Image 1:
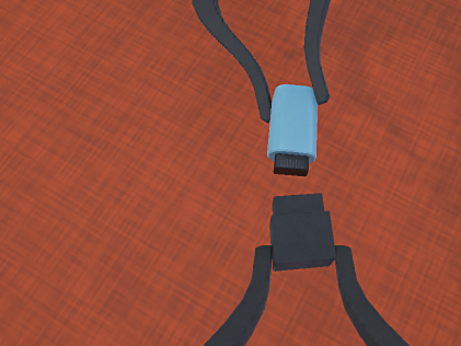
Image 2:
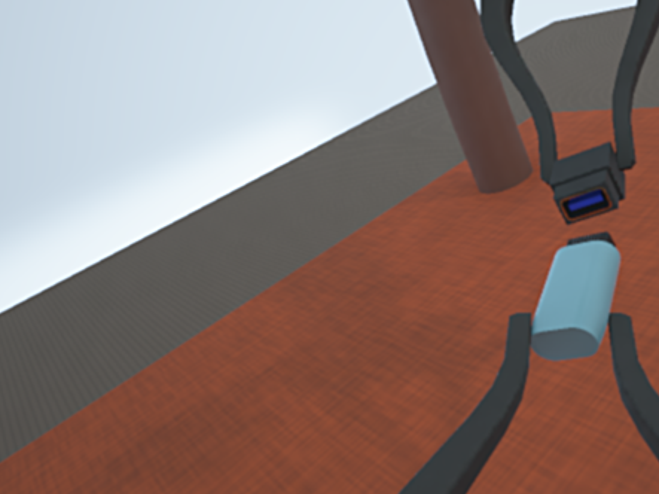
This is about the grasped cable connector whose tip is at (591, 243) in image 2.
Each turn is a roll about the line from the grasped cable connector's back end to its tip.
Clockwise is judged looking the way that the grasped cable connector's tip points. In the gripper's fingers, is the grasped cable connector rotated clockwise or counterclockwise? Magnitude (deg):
25° counterclockwise
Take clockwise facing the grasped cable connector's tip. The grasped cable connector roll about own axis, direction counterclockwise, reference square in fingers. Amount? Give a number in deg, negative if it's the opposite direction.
-25
